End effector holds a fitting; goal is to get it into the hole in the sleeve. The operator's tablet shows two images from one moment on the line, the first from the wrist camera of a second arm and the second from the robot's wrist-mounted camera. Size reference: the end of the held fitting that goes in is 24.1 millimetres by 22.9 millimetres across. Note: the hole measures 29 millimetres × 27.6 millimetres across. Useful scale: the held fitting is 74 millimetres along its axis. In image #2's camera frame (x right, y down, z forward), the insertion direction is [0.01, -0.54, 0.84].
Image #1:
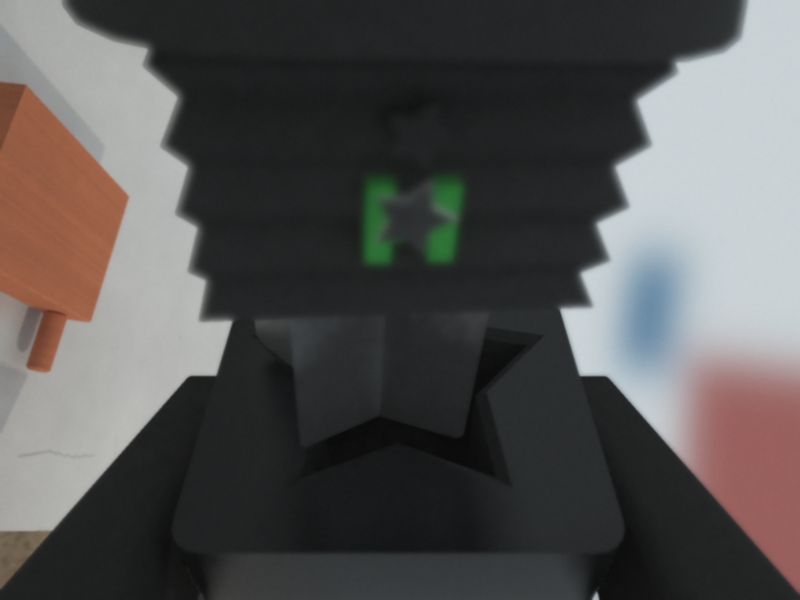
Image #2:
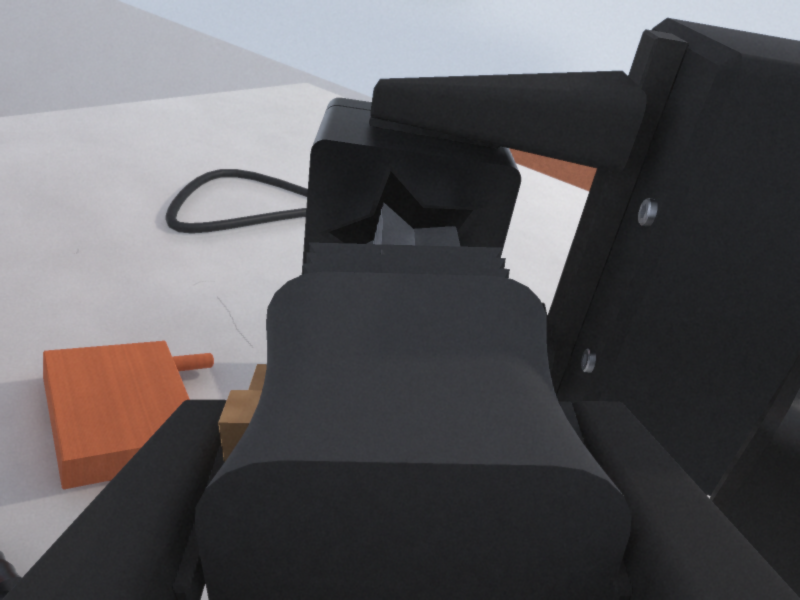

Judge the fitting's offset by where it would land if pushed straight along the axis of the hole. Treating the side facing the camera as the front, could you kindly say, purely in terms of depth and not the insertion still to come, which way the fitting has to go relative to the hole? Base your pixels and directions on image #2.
Toward the front
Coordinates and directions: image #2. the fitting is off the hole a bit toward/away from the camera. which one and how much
away, 2.6 mm
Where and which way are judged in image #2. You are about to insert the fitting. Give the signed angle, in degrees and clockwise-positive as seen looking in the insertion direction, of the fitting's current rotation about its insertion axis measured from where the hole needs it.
-7°
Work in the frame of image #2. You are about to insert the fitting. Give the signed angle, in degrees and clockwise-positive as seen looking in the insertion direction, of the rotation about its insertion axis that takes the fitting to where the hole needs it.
+7°
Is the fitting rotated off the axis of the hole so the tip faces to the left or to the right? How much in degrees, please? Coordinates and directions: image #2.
1° left
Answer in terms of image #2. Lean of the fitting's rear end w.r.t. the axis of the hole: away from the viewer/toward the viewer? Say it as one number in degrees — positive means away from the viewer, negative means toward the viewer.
-3
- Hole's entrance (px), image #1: [398, 370]
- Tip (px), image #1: [373, 365]
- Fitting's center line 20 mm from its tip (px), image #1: [380, 201]
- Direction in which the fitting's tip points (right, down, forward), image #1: [-0.06, 0.75, 0.66]
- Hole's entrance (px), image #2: [404, 244]
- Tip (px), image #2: [401, 257]
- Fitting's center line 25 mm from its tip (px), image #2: [403, 322]
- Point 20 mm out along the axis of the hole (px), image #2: [404, 297]
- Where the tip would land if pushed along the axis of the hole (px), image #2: [401, 255]
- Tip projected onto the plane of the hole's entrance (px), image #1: [373, 370]
